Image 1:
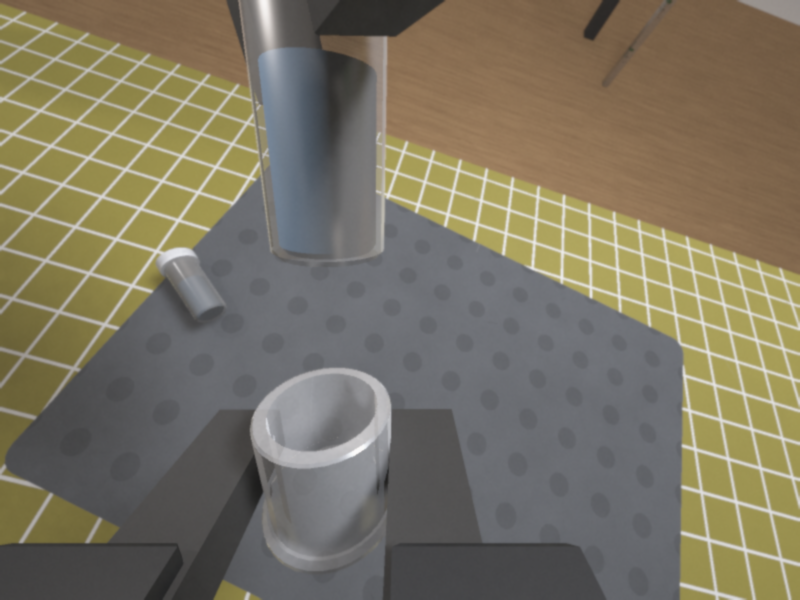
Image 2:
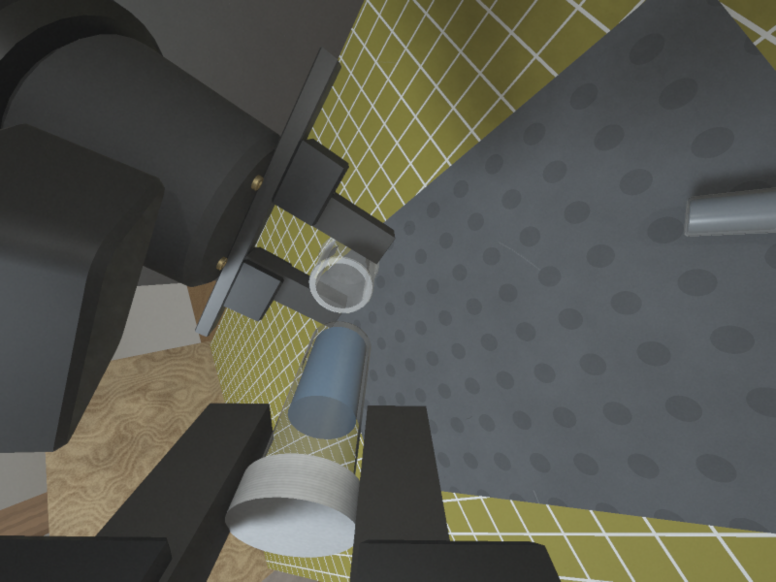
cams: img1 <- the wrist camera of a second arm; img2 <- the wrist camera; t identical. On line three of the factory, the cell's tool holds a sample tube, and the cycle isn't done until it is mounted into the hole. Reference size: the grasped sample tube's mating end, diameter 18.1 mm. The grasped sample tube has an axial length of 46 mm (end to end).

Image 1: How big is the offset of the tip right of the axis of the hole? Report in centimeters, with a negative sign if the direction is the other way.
0.4
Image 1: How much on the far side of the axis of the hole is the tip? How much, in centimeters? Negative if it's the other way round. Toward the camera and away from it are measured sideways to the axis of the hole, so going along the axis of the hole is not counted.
0.5
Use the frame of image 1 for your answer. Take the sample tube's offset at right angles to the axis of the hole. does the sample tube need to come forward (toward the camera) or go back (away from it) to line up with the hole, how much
forward, 5 mm
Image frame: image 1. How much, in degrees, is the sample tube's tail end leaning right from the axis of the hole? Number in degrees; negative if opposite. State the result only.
1.7
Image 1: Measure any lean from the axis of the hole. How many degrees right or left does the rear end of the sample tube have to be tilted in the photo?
1.7° left.
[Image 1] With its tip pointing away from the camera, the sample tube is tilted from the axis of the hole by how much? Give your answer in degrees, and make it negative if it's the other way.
1.0
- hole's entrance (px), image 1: (323, 406)
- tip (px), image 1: (329, 253)
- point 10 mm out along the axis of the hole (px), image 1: (318, 359)
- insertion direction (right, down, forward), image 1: [0.00, 0.93, 0.36]
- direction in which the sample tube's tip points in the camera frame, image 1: [-0.04, 0.93, 0.37]
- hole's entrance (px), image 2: (341, 286)
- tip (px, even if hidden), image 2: (341, 343)
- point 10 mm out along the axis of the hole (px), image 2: (336, 300)
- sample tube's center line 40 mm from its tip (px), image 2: (303, 491)
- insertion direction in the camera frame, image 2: [0.00, -0.47, 0.88]
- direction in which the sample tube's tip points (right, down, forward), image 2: [0.03, -0.49, 0.87]
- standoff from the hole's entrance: 2.7 cm
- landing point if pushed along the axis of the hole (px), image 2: (352, 297)
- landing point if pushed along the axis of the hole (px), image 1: (340, 385)
